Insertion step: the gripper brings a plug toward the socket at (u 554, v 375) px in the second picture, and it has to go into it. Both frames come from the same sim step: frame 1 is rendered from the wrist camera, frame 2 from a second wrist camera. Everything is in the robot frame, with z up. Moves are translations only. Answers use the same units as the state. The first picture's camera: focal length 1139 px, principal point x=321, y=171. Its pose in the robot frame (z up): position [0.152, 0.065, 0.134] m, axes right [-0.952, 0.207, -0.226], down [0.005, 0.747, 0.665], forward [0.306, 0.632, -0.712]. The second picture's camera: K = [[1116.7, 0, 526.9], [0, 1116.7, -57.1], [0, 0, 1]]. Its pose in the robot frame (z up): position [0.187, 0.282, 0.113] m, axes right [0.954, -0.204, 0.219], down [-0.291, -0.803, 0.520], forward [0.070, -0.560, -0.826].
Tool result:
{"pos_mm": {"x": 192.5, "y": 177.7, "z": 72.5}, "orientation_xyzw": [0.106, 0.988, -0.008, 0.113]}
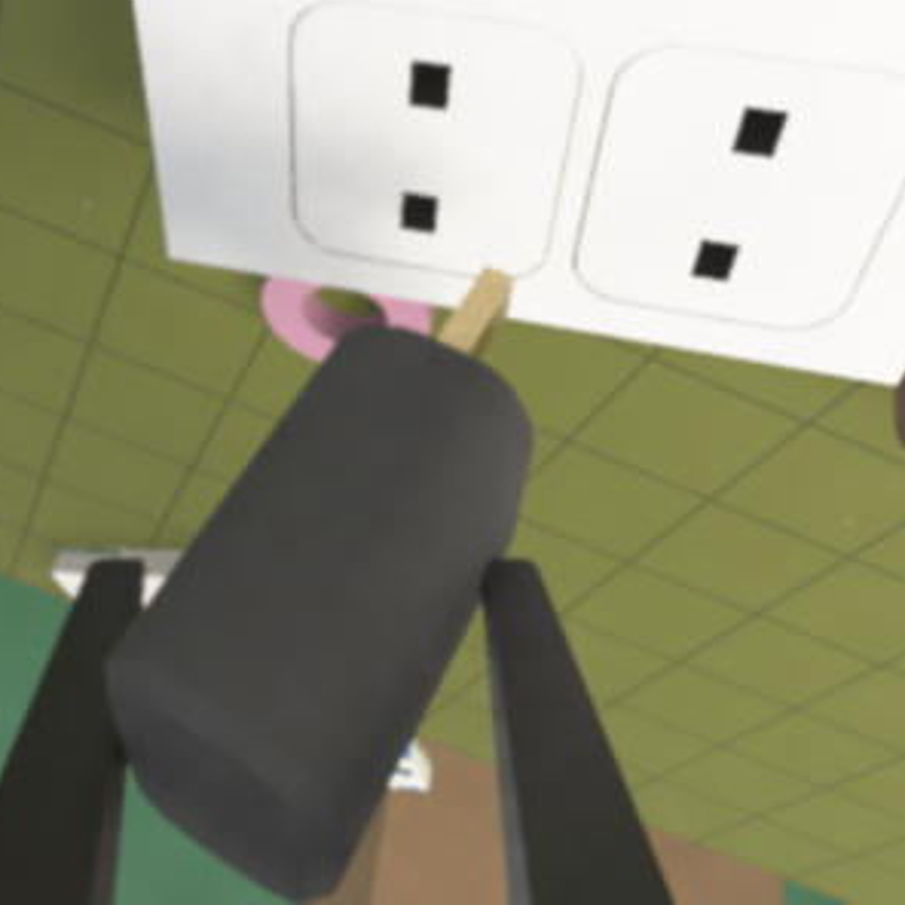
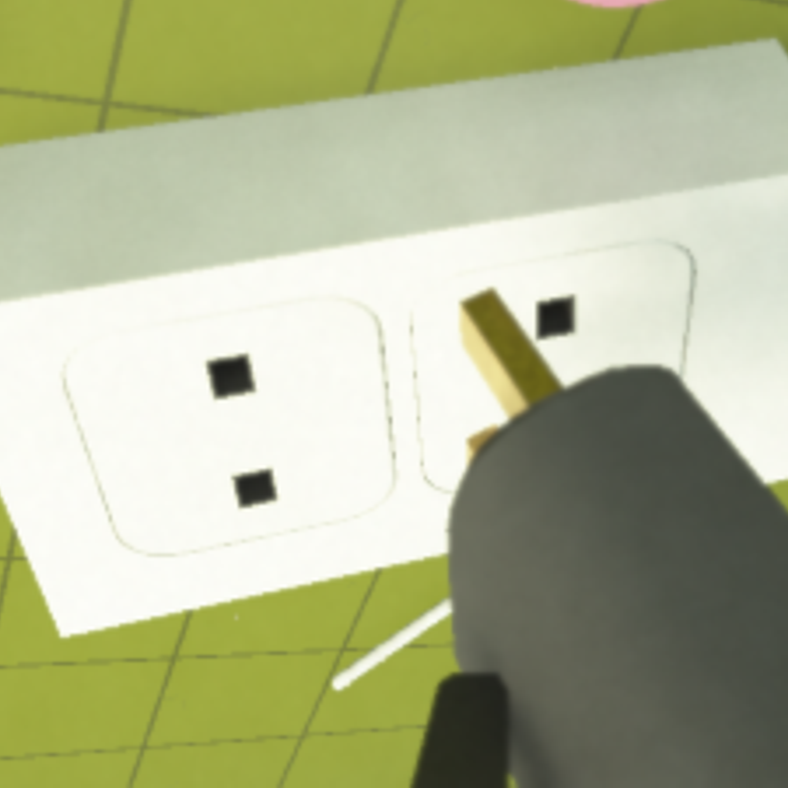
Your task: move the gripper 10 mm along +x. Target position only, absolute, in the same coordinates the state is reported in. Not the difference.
{"x": 202.5, "y": 177.7, "z": 72.5}
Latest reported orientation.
[0.106, 0.988, -0.008, 0.113]
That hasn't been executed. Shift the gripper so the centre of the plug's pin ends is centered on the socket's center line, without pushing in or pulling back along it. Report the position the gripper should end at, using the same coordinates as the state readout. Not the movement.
{"x": 200.1, "y": 156.4, "z": 72.5}
